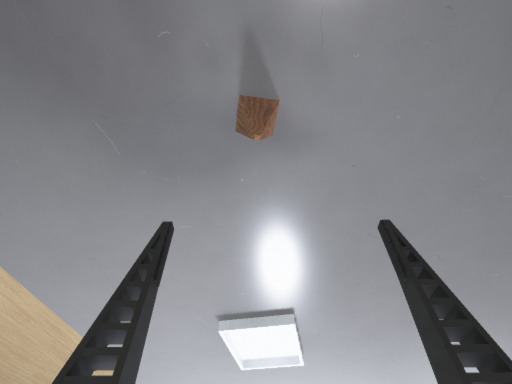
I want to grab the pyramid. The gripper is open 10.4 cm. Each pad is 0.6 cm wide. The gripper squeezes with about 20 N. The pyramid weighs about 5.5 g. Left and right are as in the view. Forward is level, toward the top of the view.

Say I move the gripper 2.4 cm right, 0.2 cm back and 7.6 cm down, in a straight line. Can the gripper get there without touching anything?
Yes

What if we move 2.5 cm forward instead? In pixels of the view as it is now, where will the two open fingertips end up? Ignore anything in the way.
(163, 187) and (393, 185)

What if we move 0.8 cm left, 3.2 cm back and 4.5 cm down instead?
(183, 208) and (334, 207)

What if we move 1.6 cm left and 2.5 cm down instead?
(153, 192) and (336, 191)

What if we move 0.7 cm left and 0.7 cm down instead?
(163, 215) and (361, 213)
